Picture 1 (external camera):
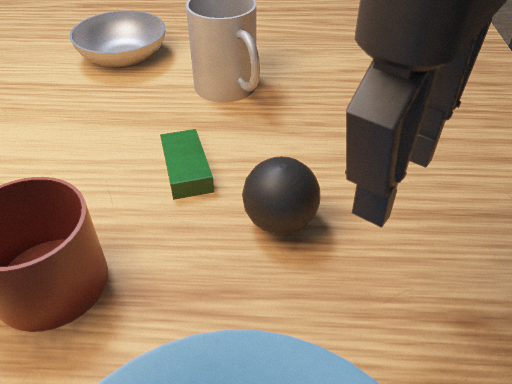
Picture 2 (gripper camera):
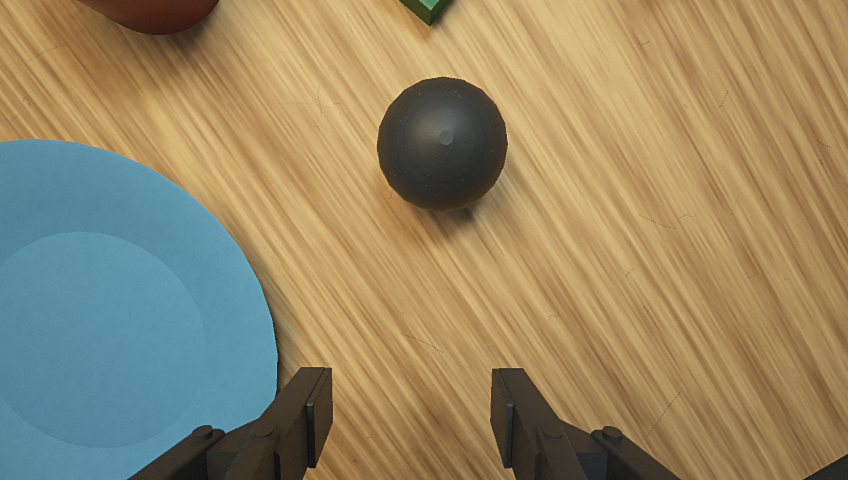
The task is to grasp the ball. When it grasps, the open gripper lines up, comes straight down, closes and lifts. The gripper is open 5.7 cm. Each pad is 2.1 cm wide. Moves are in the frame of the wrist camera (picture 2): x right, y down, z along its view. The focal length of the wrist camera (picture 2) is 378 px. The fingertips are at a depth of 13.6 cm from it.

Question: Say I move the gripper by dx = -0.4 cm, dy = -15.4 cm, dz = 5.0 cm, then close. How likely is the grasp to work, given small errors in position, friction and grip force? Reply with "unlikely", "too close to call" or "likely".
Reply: unlikely

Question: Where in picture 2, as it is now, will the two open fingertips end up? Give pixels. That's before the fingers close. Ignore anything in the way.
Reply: [348, 40] and [463, 41]
